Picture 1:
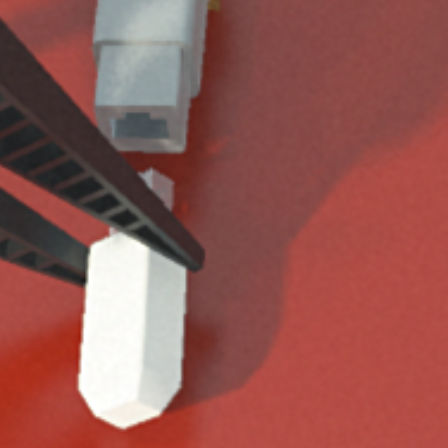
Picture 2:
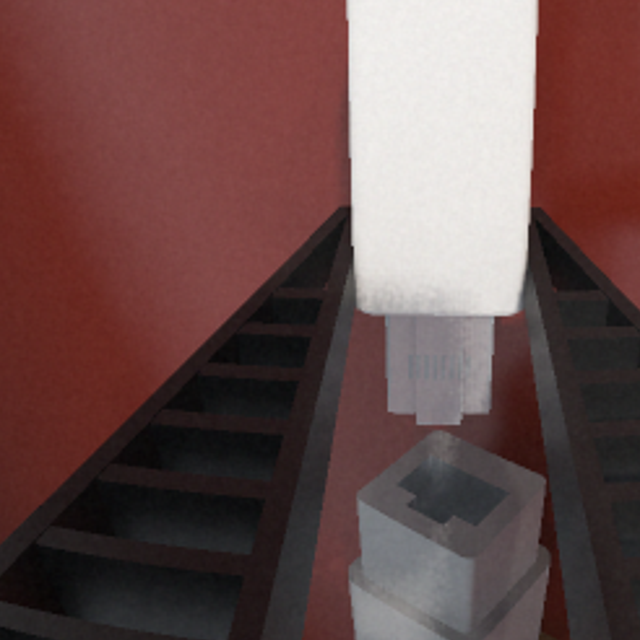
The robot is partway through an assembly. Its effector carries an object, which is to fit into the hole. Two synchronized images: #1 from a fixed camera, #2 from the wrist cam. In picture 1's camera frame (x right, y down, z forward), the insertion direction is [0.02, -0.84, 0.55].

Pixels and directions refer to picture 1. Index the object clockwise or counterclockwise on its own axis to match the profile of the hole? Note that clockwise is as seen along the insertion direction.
clockwise
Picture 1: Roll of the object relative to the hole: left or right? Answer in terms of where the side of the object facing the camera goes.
left
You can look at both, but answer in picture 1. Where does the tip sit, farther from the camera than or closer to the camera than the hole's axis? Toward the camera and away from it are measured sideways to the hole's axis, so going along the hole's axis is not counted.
closer
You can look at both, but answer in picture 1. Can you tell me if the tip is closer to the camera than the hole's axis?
yes
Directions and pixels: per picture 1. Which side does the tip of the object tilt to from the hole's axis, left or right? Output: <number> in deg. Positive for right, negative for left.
-2
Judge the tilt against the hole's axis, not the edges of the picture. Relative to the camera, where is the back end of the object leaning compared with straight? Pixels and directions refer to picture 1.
Away from the camera
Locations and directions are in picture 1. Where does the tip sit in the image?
[143, 183]
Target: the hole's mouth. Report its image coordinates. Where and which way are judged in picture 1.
[139, 128]
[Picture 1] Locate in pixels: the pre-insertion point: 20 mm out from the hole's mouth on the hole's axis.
[131, 205]
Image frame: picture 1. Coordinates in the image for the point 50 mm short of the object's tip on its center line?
[129, 393]
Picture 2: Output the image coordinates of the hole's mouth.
[452, 489]
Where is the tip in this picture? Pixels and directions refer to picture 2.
[438, 398]
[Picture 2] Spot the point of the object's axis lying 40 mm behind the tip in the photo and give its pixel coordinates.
[442, 65]
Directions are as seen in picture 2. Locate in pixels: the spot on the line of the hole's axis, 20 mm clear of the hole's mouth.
[455, 367]
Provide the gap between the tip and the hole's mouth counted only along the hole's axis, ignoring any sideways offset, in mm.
14.5 mm
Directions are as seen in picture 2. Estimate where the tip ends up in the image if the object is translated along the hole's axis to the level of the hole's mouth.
[438, 483]
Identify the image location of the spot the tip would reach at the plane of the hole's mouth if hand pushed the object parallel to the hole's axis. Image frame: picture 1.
[149, 128]
